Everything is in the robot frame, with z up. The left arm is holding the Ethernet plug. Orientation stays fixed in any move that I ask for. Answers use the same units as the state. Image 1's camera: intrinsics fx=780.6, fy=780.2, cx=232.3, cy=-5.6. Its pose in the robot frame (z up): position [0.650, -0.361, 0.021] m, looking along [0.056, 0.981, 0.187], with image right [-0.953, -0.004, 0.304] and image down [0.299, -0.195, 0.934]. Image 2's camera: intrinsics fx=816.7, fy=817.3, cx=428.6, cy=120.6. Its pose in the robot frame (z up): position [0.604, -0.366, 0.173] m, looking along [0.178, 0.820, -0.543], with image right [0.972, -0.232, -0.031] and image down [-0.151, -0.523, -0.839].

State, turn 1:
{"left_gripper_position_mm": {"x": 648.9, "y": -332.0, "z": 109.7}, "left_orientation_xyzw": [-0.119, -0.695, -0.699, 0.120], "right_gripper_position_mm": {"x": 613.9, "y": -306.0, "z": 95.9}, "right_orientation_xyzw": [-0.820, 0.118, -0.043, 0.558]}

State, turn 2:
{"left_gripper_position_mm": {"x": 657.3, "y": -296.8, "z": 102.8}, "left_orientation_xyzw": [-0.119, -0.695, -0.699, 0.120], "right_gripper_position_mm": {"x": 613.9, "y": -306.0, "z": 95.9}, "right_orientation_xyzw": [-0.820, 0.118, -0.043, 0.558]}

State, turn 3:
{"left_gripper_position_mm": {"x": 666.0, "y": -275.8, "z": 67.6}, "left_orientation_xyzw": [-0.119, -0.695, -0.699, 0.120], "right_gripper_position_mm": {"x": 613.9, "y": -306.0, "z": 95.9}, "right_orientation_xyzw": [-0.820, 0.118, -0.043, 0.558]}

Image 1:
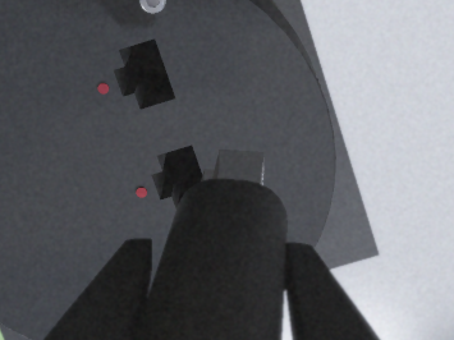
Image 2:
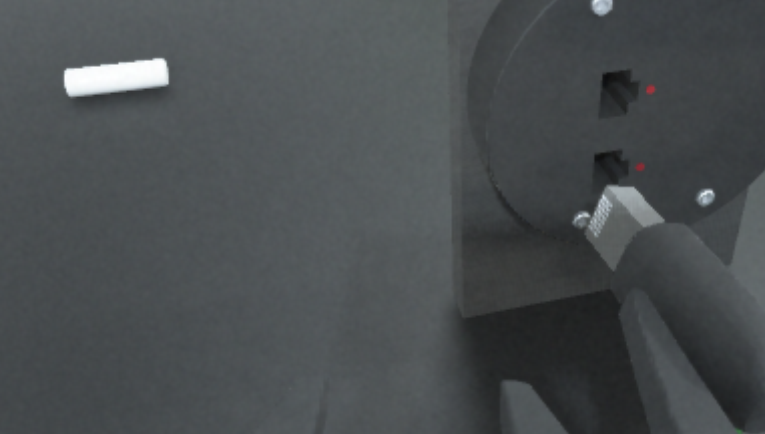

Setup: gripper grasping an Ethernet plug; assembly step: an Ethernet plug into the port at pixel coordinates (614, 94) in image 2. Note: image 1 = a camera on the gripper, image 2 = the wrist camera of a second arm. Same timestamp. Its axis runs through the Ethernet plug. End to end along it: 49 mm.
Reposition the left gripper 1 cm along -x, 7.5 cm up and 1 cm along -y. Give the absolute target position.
{"x": 656.0, "y": -285.8, "z": 142.6}

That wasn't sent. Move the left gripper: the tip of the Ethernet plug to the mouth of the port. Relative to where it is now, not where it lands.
{"x": 13.2, "y": 28.0, "z": 7.9}

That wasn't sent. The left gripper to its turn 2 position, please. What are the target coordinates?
{"x": 657.3, "y": -296.8, "z": 102.8}

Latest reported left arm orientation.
[-0.119, -0.695, -0.699, 0.120]
